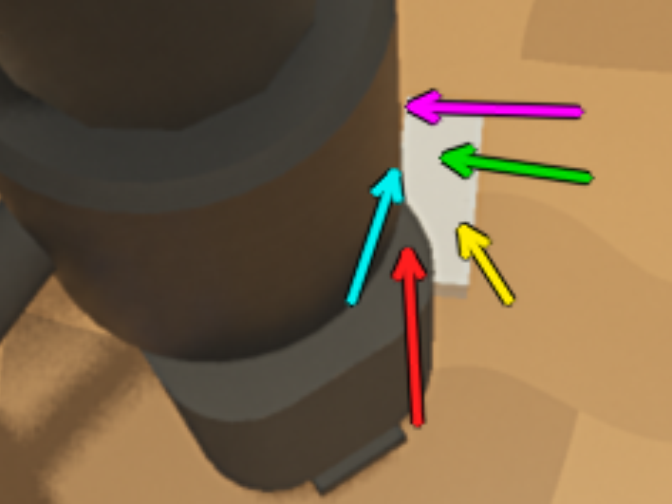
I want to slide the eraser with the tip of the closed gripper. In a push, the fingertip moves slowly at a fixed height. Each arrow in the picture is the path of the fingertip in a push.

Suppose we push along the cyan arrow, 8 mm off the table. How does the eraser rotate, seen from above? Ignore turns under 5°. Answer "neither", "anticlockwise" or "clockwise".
neither
